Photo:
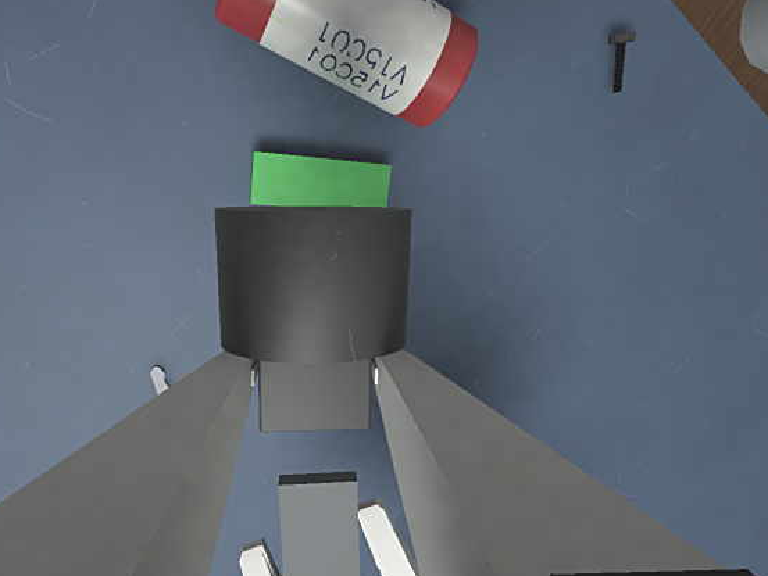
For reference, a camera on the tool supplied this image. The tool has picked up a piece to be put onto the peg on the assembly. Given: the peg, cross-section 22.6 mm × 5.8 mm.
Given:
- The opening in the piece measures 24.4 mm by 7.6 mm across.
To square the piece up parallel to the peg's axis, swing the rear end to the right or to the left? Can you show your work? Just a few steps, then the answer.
Leading end at (314, 420)
50 mm back along its center line: (314, 242)
If it were straight, that would be at (306, 242)
The difference has a component of 7.5 px to the right
At about 3.79 px/mm, that's 7.5 / 3.79 = 2.0 mm
Its rear end leans asin(2.0 / 50) = 2° that way, so its leading end points to the left
Answer: Left
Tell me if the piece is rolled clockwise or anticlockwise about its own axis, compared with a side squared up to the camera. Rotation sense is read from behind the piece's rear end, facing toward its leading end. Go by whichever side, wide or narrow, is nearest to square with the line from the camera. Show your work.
Across its leading end, its midline runs from (260, 421) to (367, 418)
Square to the camera, that would run from (260, 420) to (368, 419)
So it's rolled about 2° anticlockwise
Answer: Anticlockwise
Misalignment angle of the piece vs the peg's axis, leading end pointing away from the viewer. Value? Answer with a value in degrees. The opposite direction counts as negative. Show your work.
If it were straight, the piece would be seen about 66° from end-on
It's seen about 65° from end-on
Its rear end leans 66 - 65 = 1° toward the viewer, so its leading end points away from the viewer
Answer: 1
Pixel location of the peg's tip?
(317, 478)
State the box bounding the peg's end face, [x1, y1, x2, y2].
[278, 471, 357, 485]
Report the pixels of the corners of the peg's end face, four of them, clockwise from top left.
(279, 475), (355, 471), (357, 481), (278, 485)
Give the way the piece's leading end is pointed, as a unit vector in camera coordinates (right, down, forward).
[-0.01, 0.98, 0.18]
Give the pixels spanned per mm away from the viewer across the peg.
1.8
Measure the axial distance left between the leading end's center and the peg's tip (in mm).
19.0 mm
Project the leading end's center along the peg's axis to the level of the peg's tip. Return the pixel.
(317, 482)
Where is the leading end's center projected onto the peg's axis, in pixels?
(315, 416)
